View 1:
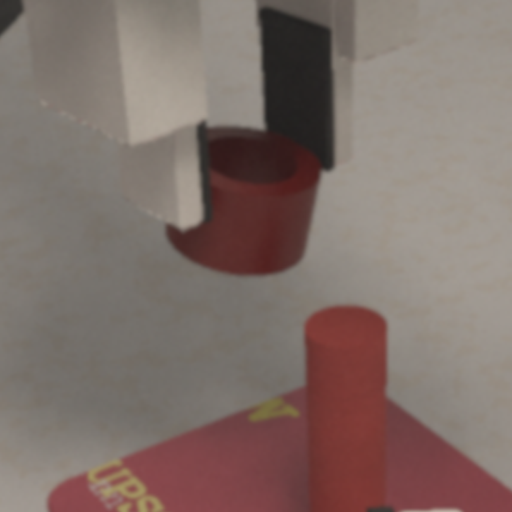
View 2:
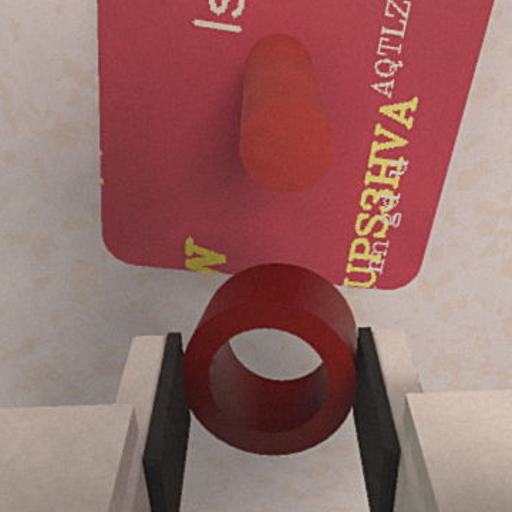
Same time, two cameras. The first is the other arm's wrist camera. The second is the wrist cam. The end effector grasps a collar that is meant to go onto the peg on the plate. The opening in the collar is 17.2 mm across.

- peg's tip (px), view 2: (287, 148)
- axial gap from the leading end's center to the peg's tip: 4 mm
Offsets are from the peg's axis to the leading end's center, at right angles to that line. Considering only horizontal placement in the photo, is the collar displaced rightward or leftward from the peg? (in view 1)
It's displaced leftward.
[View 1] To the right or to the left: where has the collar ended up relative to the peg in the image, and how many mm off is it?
To the left, 18 mm
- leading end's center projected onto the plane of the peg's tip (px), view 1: (237, 260)
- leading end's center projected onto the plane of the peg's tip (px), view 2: (279, 320)
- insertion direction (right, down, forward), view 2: [-0.09, -0.55, 0.83]
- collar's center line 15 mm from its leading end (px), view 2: (268, 380)
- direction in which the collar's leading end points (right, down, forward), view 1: [-0.16, 0.77, 0.62]
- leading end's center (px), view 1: (235, 239)
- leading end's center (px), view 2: (279, 334)
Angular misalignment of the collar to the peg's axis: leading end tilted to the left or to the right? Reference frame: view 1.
left
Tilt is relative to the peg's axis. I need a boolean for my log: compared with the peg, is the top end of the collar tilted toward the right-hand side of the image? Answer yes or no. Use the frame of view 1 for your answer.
yes
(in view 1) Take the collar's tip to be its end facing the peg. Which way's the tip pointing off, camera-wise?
Away from the camera.
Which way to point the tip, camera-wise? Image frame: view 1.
Toward the camera.
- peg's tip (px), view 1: (345, 325)
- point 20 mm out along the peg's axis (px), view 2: (293, 205)
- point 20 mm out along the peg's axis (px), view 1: (344, 216)
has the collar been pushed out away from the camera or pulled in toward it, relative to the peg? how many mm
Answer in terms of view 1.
pushed out away from the camera, 24 mm
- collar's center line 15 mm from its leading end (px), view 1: (248, 163)
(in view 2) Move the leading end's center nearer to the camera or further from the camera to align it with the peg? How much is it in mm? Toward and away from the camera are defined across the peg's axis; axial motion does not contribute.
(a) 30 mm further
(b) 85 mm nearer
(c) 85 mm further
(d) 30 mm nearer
d
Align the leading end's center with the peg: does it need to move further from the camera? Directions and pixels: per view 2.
no
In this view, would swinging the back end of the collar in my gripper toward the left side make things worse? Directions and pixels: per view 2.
Yes
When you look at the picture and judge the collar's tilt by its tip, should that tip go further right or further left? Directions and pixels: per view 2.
The tip should go further left.
